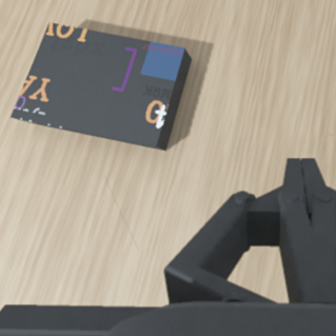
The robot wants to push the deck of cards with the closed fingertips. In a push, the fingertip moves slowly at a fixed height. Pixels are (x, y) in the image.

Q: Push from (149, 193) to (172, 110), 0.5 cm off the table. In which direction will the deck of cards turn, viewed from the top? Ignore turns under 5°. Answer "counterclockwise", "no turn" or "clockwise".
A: counterclockwise
